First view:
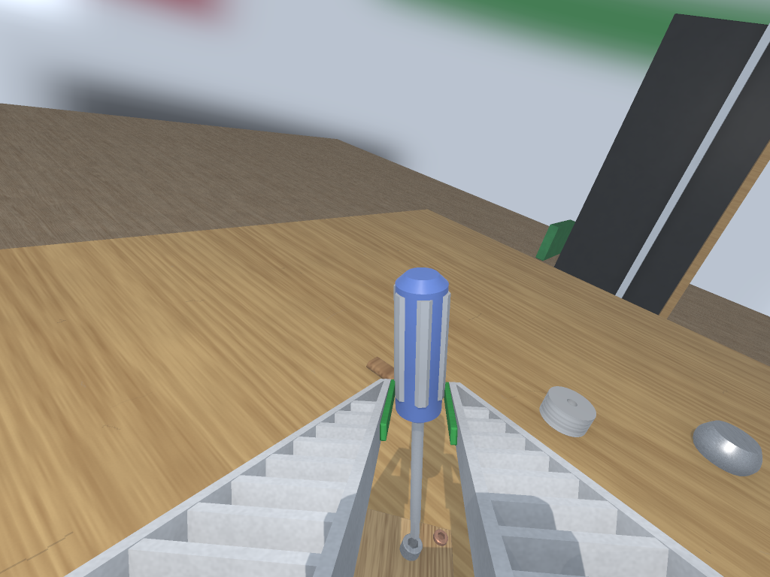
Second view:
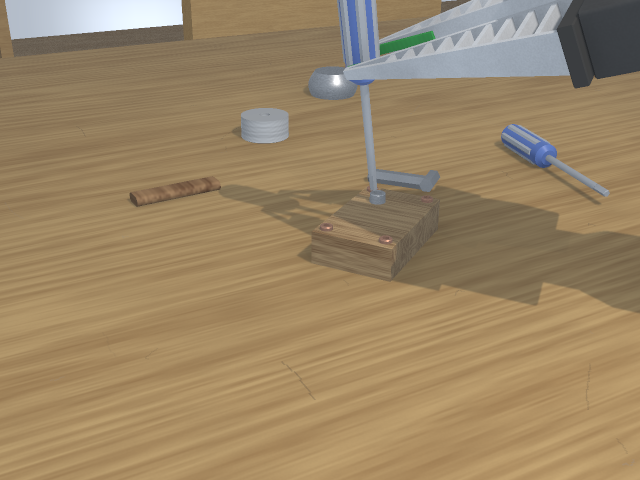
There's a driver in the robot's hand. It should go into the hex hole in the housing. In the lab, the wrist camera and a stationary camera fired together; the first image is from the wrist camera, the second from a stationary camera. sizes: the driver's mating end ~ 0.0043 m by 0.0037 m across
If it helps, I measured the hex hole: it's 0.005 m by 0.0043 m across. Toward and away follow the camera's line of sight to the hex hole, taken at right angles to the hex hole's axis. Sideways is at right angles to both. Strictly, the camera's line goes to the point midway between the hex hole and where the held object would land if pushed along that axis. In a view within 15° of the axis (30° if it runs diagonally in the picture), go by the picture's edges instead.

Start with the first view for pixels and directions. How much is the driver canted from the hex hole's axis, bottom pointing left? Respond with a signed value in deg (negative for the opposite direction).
-14.3
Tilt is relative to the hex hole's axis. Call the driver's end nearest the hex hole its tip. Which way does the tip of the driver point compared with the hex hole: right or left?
Right
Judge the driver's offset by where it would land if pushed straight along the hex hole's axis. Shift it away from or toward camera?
Toward
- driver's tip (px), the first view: (414,535)
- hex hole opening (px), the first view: (413,542)
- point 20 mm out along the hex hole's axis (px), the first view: (427,512)
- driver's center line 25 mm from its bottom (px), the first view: (416,492)
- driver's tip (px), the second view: (373,189)
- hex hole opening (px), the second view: (377,192)
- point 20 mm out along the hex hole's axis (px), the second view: (379,157)
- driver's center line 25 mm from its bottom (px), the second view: (370,149)
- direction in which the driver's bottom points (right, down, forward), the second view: [0.12, 0.77, 0.63]
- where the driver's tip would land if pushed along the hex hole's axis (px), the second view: (373,191)
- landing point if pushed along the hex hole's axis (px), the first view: (413,537)
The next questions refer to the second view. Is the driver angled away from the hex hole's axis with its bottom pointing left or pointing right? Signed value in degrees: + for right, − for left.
5.9
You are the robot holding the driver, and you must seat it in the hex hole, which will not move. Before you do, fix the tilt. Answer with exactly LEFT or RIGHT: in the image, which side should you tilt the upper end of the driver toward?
RIGHT
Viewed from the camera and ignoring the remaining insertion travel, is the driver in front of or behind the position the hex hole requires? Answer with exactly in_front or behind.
behind
